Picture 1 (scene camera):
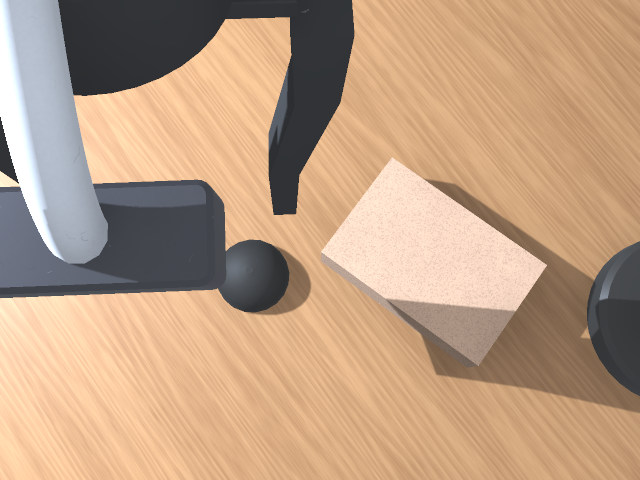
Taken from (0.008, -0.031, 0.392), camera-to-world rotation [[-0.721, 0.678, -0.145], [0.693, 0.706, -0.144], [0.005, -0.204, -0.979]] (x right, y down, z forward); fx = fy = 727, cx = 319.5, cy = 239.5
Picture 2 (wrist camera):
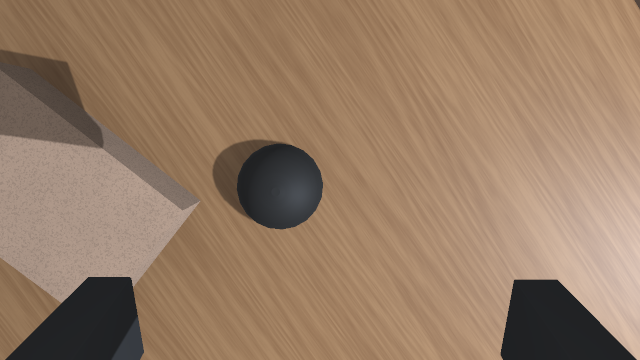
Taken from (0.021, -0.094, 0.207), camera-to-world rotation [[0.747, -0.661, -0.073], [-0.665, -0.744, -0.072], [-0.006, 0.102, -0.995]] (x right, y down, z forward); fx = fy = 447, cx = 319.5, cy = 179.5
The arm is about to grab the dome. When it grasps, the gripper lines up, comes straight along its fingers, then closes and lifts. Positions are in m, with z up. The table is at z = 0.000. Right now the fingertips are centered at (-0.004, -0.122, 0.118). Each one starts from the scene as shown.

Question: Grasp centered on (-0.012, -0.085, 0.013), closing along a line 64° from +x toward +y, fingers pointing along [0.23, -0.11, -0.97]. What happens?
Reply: It slips out of the fingers as they lift.

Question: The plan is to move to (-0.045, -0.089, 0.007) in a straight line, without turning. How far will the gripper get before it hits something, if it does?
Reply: About 0.099 m
